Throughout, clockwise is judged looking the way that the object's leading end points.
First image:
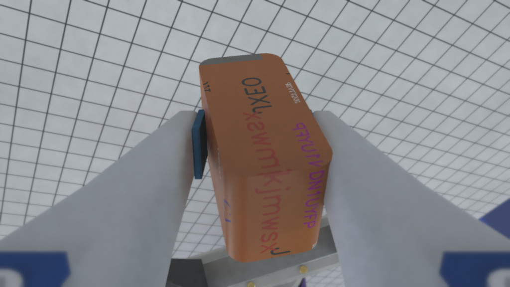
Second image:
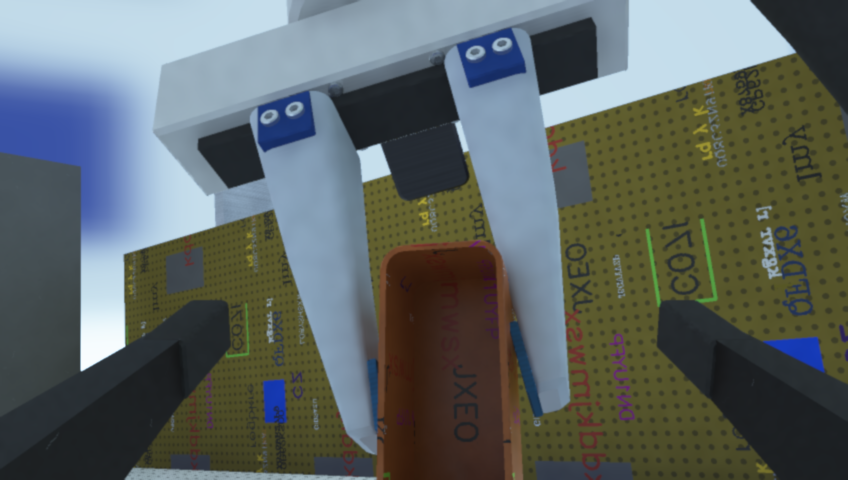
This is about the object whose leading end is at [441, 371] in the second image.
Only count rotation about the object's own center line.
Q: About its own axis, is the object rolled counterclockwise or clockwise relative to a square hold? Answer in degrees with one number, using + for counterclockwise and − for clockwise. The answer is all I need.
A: 13
